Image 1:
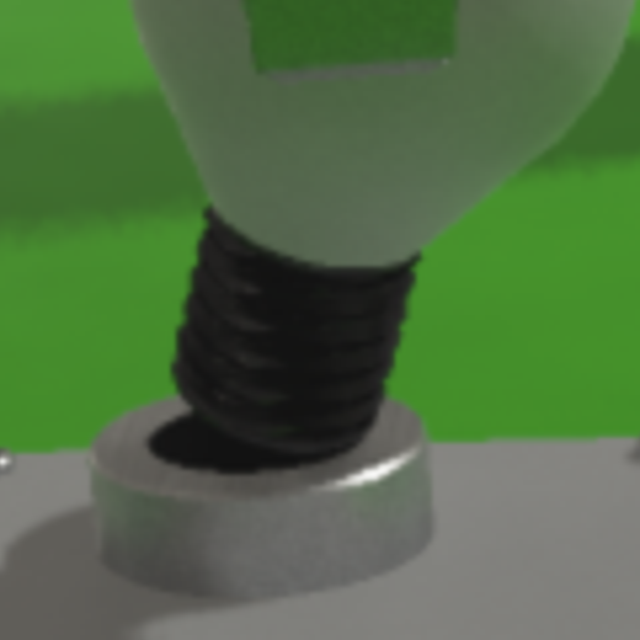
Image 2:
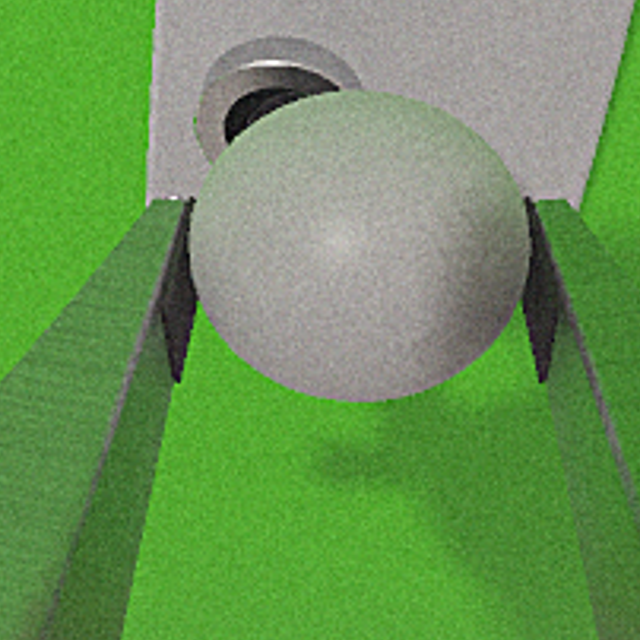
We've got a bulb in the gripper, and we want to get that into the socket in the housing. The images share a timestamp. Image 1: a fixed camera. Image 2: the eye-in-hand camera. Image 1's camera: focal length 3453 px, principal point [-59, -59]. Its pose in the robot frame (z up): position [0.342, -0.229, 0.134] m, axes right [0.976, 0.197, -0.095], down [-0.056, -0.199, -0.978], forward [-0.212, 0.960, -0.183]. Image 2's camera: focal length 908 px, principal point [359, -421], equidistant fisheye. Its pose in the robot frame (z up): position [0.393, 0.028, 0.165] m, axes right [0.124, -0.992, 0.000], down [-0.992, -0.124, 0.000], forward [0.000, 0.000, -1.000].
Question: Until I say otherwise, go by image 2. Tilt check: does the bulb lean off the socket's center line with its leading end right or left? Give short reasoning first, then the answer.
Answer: Leading end at [296, 140]
50 mm back along its center line: [387, 290]
If it were straight, that would be at [269, 388]
The difference has a component of 101.4 px right
At about 9.93 px/mm, that's 101.4 / 9.93 = 10.2 mm
Its rear end leans asin(10.2 / 50) = 12° that way, so its leading end points left
Answer: left
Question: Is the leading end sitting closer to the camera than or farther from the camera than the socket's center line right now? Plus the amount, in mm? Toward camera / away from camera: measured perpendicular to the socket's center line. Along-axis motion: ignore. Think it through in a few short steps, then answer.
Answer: Image 2: leading end at [296, 140], socket at [279, 132]
Image 1: leading end at [274, 394], socket at [256, 435]
Let g be the gap along the axis, d the offset away from image 2's camera, and s the offset to the right in image 2
s ≈ 2.8 mm
In image 2 it looks 0.8 mm out along the axis: 0.58 g + 0.82 d - 0.01 s = 0.8
In image 1 it looks 3.0 mm out along the axis: 0.94 g + 0.05 d - 0.32 s = 3.0
Solving: g = 4.3 mm, d = -2.0 mm
Answer: closer, 2.0 mm
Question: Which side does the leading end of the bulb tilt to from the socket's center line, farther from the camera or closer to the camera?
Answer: farther
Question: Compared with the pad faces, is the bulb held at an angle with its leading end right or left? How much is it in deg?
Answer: left, 14°
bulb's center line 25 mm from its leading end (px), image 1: [340, 115]
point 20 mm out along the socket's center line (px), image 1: [236, 190]
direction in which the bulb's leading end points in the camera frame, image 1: [-0.16, 0.89, 0.43]
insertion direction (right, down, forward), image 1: [0.10, 0.98, 0.18]
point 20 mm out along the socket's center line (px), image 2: [267, 210]
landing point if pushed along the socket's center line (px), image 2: [298, 124]
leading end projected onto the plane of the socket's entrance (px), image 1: [278, 447]
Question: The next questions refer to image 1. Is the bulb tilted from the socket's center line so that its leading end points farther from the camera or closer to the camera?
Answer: farther
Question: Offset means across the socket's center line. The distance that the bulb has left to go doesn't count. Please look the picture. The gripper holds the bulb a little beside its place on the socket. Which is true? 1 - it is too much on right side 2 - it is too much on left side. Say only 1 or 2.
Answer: 1
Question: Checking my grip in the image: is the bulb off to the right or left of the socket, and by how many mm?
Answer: Right, 1.6 mm
